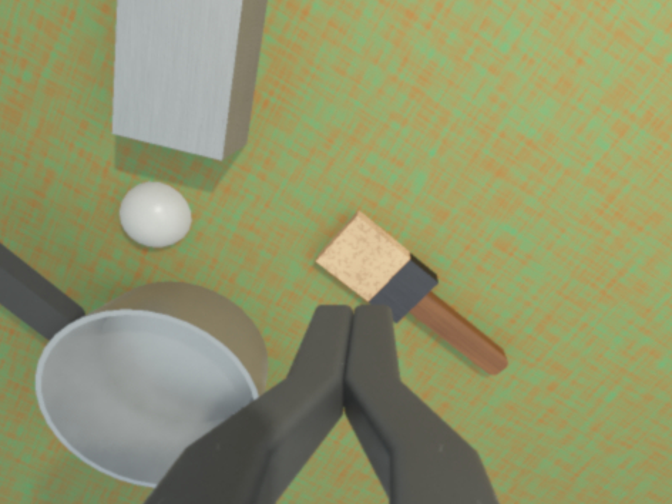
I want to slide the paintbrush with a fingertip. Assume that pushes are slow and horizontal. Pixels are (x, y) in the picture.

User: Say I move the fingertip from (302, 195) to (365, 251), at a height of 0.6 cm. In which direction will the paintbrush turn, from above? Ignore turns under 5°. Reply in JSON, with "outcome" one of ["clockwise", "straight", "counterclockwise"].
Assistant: {"outcome": "straight"}
